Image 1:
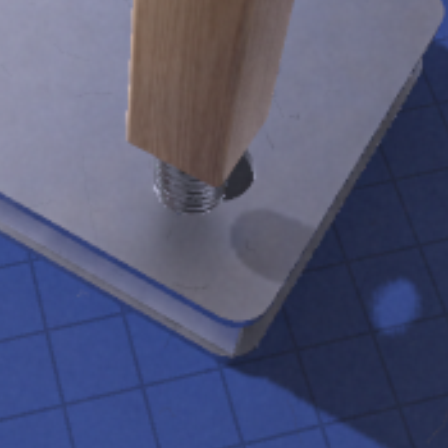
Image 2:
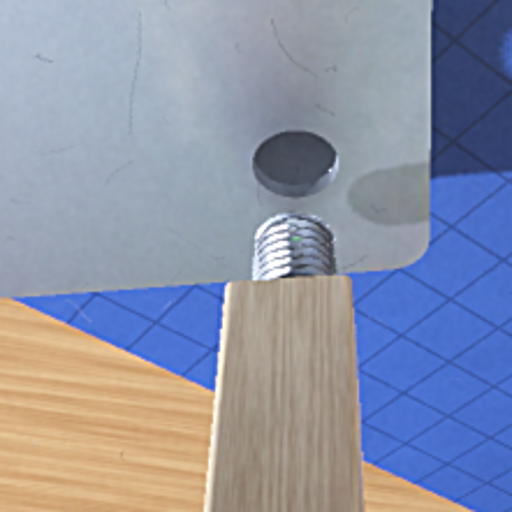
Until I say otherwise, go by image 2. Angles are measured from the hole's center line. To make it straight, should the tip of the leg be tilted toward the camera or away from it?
The tip should be tilted 4° toward the camera.

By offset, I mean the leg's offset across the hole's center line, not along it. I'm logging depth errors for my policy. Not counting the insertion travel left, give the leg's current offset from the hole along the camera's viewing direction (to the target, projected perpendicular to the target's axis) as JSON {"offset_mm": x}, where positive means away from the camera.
{"offset_mm": 11.7}
